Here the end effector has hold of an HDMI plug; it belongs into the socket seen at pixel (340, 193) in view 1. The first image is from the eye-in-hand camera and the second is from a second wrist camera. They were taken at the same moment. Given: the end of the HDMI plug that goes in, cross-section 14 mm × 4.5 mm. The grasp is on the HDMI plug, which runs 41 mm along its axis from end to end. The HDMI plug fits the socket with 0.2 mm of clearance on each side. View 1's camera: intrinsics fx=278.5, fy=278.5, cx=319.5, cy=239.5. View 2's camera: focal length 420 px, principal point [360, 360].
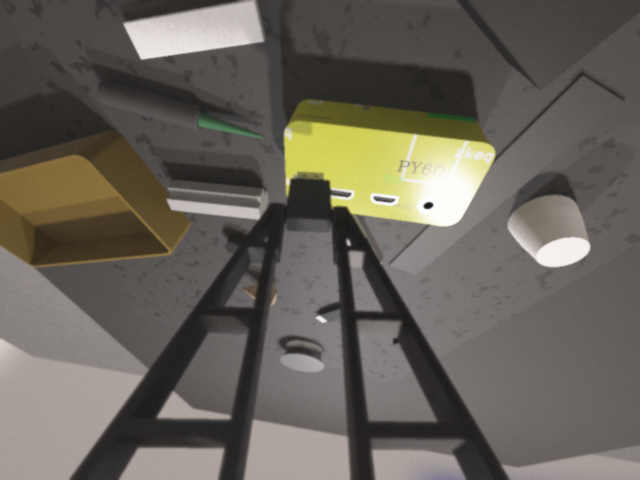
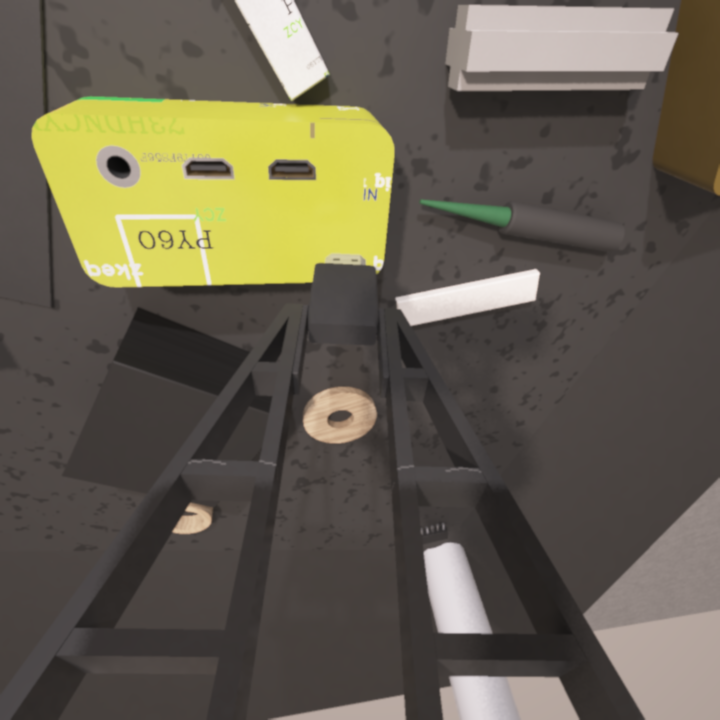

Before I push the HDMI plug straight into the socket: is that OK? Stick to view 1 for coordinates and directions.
Not yet. Swing the HDMI plug's tail end 8° left and 4° farther from the camera, pivoting on its tip. Shift the HDMI plug 19.1 mm right and 21.8 mm farther from the camera. Then push it straight in.
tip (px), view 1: [310, 175]
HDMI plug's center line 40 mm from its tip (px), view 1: [308, 224]
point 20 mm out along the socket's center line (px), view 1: [337, 214]
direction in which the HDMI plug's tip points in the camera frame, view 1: [0.00, -0.68, 0.73]
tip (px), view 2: [345, 259]
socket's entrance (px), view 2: [292, 169]
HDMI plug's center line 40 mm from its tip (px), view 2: [342, 332]
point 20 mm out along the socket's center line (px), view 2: [294, 189]
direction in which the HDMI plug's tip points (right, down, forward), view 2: [0.00, -0.68, 0.73]
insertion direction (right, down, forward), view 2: [-0.15, -0.64, 0.76]
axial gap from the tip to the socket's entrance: 19.7 mm
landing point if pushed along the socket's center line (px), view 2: [339, 236]
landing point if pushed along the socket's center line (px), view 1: [316, 156]
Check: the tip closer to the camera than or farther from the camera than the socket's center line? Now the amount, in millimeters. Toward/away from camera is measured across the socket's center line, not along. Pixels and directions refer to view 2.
farther, 26.5 mm
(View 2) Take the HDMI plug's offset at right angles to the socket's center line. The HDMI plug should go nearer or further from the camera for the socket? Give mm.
Nearer, 26.5 mm.
